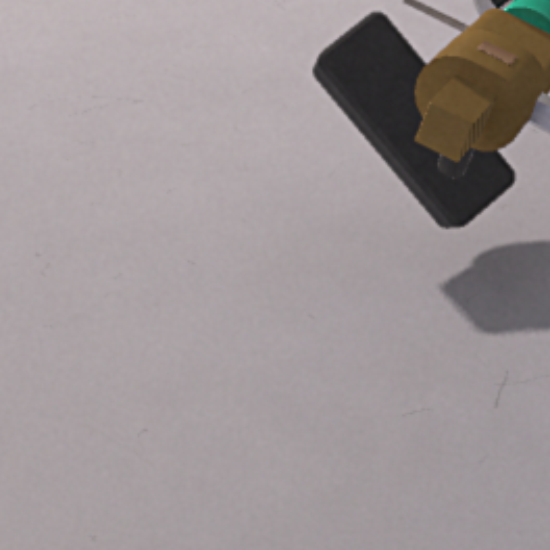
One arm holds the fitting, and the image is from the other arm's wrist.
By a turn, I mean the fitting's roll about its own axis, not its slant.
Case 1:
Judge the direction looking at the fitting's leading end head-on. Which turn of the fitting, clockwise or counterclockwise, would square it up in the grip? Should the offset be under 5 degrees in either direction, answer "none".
clockwise
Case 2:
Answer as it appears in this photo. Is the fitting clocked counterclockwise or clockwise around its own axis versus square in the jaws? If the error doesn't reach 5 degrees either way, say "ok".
counterclockwise
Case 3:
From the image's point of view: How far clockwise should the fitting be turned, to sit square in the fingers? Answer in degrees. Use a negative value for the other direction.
26
